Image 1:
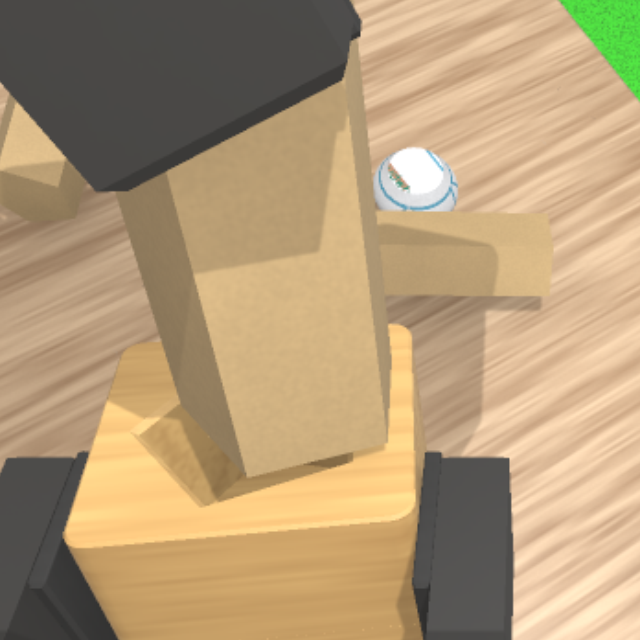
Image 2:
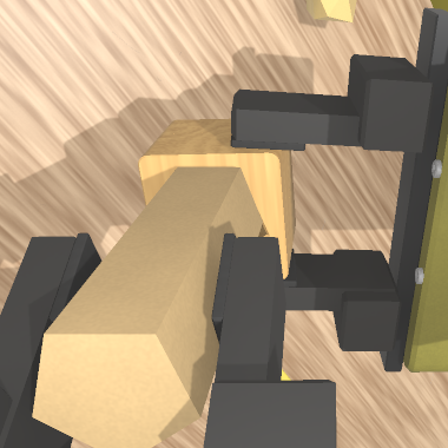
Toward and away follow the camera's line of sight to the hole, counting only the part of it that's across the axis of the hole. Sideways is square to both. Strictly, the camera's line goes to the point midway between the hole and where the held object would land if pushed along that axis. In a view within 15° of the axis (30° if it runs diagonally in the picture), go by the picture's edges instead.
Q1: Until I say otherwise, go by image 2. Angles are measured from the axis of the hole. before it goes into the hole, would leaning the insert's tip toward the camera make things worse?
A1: no
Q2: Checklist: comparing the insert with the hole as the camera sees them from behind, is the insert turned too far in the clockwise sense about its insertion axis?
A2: Yes
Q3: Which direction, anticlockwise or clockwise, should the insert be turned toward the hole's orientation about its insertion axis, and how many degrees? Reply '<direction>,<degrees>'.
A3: anticlockwise,2
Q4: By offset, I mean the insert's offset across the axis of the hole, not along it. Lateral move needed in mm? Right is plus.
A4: 2.4 mm
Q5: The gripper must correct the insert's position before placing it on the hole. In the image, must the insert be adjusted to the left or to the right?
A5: To the right
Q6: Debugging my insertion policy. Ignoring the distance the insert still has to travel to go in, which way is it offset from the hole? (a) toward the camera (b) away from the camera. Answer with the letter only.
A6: a
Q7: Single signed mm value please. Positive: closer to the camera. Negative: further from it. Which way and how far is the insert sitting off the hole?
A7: 5.1
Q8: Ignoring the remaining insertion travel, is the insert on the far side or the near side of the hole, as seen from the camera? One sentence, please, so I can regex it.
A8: It is on the near side.
